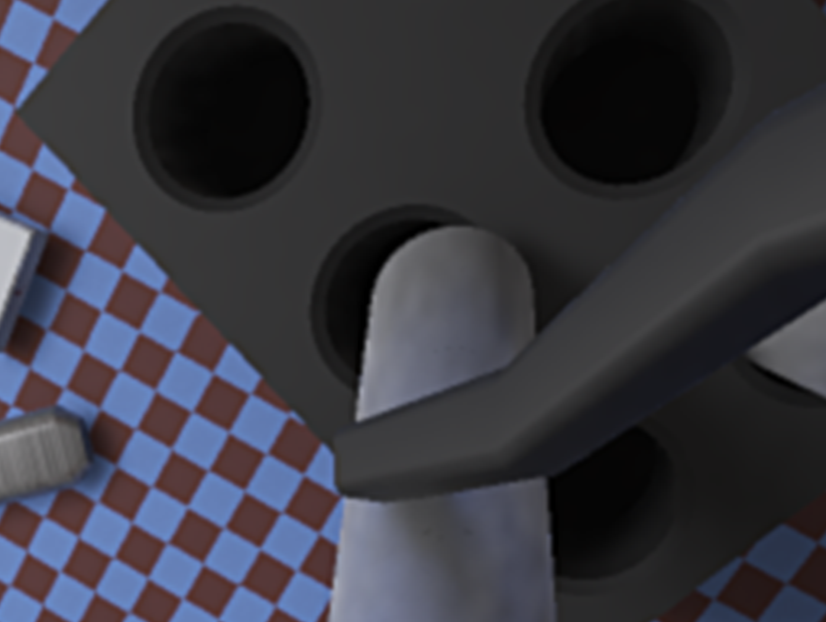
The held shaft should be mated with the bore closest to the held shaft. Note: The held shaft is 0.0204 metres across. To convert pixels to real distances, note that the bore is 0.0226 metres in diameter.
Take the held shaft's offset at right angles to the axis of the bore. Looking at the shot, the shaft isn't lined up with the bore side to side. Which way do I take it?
Left

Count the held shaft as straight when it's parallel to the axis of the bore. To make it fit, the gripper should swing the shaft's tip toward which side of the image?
Right

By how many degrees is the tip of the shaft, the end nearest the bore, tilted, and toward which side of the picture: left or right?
4° to the left

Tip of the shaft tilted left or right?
Left

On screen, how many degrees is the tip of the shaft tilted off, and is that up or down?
20°, up
